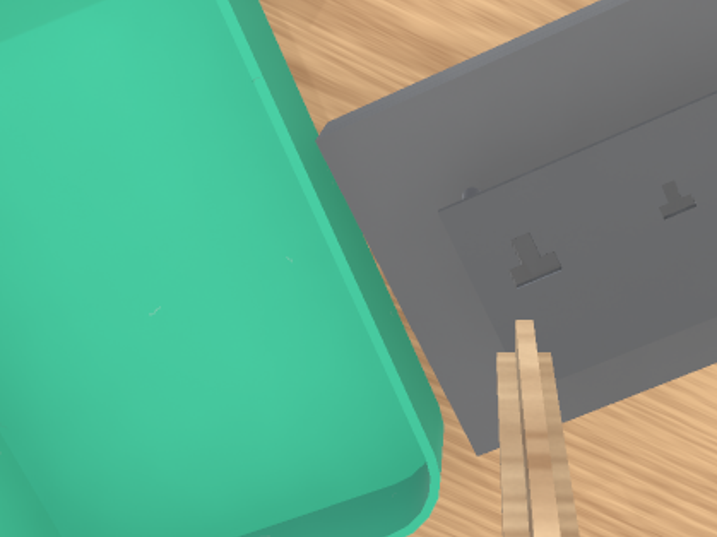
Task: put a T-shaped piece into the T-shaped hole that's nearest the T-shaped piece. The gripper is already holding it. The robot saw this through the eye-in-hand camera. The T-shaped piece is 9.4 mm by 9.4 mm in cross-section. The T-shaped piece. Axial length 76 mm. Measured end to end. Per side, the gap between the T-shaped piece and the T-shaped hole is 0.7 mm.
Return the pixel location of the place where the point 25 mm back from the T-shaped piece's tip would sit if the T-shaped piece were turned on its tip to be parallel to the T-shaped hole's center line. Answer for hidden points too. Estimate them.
[531, 421]

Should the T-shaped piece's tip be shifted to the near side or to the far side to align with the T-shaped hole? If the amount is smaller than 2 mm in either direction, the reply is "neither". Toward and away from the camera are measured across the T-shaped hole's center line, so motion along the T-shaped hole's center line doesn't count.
neither

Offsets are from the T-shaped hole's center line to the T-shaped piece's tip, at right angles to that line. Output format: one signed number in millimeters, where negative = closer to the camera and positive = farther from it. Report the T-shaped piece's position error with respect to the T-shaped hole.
-1.3

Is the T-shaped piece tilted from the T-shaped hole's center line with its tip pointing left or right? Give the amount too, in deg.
0 degrees

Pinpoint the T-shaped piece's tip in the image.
[523, 343]

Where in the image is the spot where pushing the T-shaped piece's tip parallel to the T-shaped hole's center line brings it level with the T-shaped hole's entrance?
[514, 254]

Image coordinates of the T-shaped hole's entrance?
[529, 258]

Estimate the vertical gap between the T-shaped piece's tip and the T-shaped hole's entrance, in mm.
41.8

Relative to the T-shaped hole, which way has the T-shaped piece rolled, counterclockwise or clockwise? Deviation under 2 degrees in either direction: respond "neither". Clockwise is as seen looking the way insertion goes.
clockwise

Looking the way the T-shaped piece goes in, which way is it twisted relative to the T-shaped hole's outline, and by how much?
Clockwise, 24°

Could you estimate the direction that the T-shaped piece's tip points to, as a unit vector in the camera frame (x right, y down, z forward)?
[0.01, -0.27, 0.96]

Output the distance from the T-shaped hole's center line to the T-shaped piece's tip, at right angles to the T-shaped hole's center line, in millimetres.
3.3
